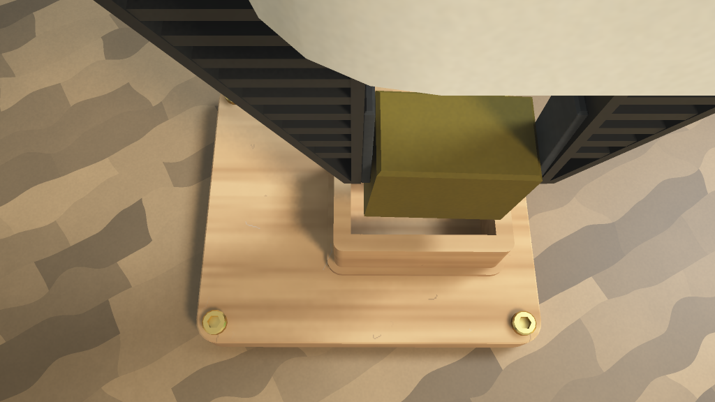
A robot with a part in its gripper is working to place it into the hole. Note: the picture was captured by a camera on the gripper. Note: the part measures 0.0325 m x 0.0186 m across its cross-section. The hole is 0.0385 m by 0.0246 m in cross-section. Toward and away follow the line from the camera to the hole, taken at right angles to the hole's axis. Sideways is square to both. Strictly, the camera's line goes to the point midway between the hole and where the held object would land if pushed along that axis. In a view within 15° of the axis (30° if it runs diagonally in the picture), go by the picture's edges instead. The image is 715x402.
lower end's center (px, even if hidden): (430, 182)
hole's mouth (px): (421, 191)
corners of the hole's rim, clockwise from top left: (351, 150), (487, 151), (496, 235), (350, 234)
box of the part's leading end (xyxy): [366, 148, 495, 217]
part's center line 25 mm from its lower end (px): (455, 137)
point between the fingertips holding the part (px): (447, 162)
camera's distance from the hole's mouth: 15.5 cm
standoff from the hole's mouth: 1.7 cm
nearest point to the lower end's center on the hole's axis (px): (430, 165)
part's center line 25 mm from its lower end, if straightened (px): (448, 133)
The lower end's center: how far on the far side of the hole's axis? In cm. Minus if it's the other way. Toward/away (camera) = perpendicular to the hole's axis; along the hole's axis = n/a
-0.4
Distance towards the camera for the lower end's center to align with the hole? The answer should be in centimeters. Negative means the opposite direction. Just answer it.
-0.4
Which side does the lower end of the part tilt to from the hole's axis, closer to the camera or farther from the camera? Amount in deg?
farther, 0.8°
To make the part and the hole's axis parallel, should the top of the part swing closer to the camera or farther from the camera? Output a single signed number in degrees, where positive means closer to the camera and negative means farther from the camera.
-0.8
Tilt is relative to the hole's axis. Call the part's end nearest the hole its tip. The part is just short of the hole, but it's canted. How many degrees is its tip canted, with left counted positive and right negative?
+3.8°
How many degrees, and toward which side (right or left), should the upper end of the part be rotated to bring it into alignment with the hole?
3.8° to the left
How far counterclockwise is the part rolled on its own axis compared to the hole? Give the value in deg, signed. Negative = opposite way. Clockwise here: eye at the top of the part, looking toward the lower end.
0.0
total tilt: 3.9°
